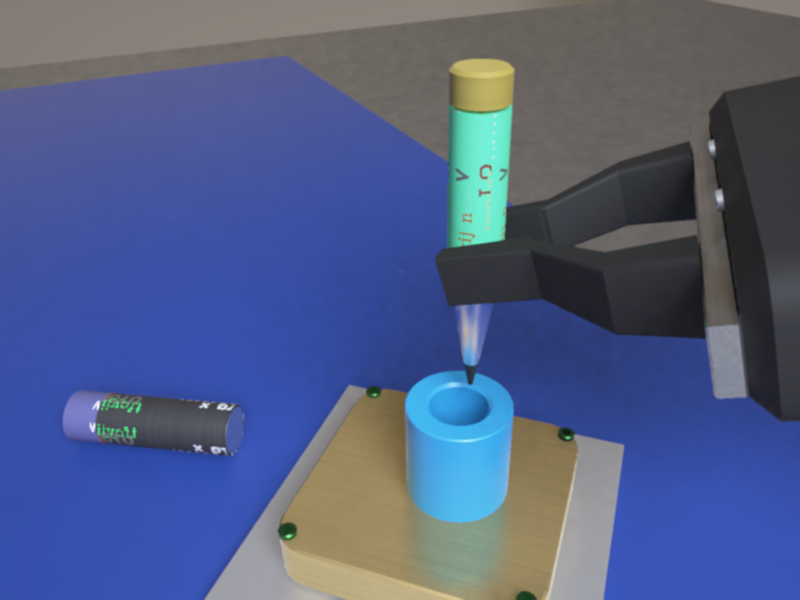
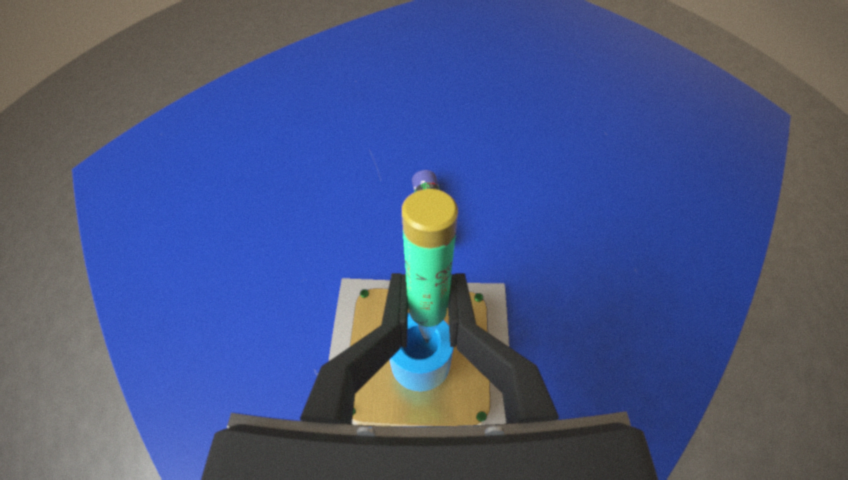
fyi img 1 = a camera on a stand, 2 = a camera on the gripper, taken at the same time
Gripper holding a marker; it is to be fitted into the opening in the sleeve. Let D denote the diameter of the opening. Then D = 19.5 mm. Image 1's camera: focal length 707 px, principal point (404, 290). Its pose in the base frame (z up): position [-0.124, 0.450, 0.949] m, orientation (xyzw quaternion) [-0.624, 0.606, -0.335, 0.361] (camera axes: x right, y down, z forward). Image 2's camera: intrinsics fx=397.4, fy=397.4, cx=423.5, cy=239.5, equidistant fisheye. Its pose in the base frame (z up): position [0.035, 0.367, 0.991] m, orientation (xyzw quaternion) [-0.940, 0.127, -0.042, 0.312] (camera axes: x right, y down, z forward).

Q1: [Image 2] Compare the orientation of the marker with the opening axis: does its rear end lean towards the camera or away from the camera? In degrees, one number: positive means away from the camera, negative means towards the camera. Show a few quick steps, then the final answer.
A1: Leading end at (427, 341)
50 mm back along its center line: (428, 293)
If it were straight, that would be at (428, 293)
The difference has a component of 0.0 px towards the camera
At about 2.24 px/mm, that's 0.0 / 2.24 = 0.0 mm
Its rear end leans asin(0.0 / 50) = 0° that way
Answer: 0

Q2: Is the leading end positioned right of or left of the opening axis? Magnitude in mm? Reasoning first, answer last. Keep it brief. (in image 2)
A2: Leading end at (427, 341), opening at (420, 341)
Gap along the axis ≈ 6.0 mm
Pushed straight in, it lands at (427, 345)
Its miss has a component of 7.1 px right
Scale that way ≈ 1.95 px/mm
Offset = 7.1 / 1.95 = 3.6 mm
Answer: right, 3.6 mm

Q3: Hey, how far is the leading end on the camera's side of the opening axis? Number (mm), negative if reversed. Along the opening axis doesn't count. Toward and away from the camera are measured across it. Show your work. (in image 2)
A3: Image 2: leading end at (427, 341), opening at (420, 341)
Image 1: leading end at (470, 383), opening at (459, 403)
Let g be the gap along the axis, d the offset away from image 2's camera, and s the offset to the right in image 2
s ≈ 3.7 mm
In image 2 it looks -0.3 mm out along the axis: 0.38 g + 0.93 d - 0.02 s = -0.3
In image 1 it looks 6.5 mm out along the axis: 0.77 g + 0.14 d + 0.63 s = 6.5
Solving: g = 5.9 mm, d = -2.7 mm
Answer: 2.7

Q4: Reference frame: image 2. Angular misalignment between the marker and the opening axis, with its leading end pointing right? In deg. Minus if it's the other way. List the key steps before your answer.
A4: Leading end at (427, 341)
50 mm back along its center line: (428, 293)
If it were straight, that would be at (428, 293)
The difference has a component of 0.0 px left
At about 2.57 px/mm, that's 0.0 / 2.57 = 0.0 mm
Its rear end leans asin(0.0 / 50) = 0° that way
Answer: 0

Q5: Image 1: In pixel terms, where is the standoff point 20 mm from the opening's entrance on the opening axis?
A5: (460, 353)

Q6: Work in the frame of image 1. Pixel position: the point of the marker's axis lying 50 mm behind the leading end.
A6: (475, 245)

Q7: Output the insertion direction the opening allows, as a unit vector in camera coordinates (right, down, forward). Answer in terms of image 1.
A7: [0.02, 0.86, 0.52]

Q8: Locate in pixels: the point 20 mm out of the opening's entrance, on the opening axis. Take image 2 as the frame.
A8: (419, 325)

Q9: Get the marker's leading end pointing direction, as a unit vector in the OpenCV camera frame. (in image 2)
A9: [0.00, 0.60, 0.80]

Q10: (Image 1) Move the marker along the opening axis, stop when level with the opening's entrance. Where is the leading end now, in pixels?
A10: (469, 397)
